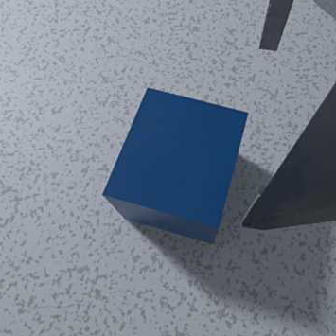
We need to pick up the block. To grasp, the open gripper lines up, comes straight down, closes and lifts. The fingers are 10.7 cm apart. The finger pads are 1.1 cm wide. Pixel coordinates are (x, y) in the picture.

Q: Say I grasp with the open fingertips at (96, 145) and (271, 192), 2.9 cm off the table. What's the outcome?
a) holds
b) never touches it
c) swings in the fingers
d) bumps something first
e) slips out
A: a
